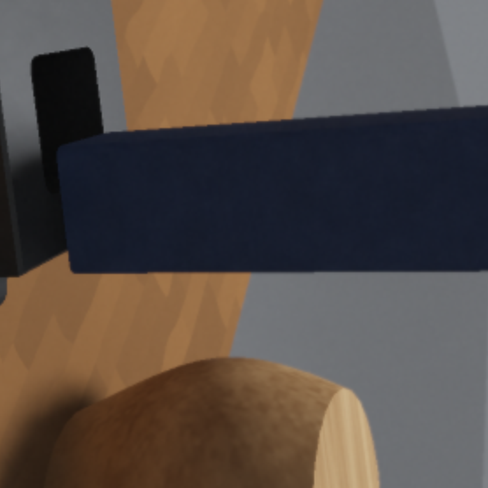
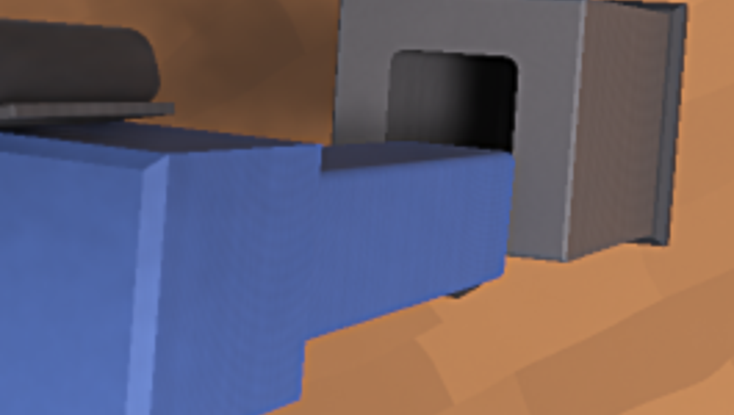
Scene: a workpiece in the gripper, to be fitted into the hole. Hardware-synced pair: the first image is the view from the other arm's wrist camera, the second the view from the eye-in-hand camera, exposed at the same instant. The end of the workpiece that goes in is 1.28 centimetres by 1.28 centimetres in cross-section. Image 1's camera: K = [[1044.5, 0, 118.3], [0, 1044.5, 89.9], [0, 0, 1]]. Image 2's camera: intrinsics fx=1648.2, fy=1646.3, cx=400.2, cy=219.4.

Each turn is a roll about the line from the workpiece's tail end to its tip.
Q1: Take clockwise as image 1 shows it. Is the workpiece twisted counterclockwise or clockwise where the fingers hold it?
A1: clockwise
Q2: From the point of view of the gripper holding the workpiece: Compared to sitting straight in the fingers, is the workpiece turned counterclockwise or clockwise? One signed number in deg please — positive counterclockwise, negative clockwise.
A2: -12
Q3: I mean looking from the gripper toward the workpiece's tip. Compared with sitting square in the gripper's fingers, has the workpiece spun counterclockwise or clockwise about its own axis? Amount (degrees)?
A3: clockwise, 12°
